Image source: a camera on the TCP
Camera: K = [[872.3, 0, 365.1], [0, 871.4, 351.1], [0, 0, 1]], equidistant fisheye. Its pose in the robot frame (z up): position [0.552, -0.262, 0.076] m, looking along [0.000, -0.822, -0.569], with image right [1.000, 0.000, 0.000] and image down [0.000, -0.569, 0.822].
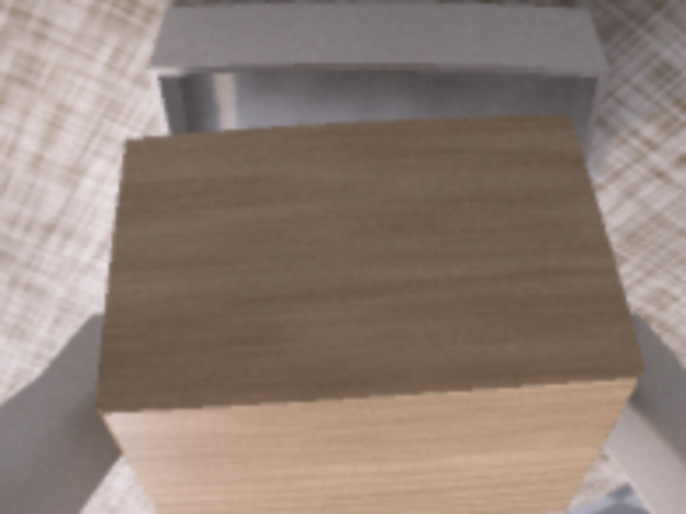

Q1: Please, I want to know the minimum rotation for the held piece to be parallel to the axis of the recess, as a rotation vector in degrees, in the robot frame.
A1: [-3, -4, 0]
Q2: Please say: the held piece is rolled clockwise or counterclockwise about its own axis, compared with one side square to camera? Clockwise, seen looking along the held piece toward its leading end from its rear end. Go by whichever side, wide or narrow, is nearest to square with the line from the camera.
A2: clockwise
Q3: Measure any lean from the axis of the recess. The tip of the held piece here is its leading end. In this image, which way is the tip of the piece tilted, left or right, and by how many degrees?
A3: Left, 4 degrees
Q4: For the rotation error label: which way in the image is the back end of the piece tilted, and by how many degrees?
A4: Right, 4°
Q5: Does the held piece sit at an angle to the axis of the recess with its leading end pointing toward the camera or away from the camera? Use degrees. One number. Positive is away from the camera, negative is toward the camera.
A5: -3
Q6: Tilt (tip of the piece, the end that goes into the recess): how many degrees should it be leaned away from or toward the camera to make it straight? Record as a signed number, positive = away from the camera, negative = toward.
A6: 3°
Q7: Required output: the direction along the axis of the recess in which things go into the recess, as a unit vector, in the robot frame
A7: [0.00, 0.00, -1.00]
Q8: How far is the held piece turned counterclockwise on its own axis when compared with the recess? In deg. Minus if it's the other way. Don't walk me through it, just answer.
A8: 0
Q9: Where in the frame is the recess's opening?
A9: (377, 183)
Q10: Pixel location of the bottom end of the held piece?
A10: (351, 219)
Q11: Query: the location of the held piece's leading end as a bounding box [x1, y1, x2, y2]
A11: [133, 115, 562, 306]
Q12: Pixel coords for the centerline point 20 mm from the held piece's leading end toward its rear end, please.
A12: (360, 331)
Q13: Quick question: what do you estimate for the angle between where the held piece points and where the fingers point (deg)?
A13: 31°
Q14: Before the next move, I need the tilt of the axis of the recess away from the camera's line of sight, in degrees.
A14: 44°
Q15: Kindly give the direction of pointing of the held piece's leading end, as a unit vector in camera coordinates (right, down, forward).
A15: [-0.08, -0.85, 0.52]
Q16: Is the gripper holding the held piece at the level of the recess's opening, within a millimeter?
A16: no
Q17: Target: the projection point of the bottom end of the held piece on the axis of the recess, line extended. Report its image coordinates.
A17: (377, 218)
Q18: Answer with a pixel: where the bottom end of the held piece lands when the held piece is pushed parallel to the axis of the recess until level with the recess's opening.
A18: (351, 183)
